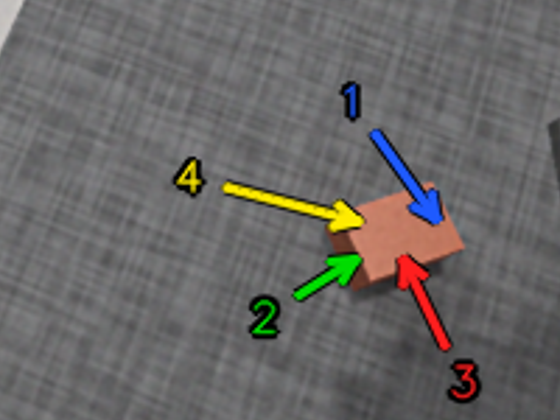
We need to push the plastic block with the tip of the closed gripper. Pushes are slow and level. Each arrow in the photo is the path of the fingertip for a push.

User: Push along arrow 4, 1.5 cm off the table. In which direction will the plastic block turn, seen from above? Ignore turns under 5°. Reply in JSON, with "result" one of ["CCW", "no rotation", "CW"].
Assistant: {"result": "no rotation"}
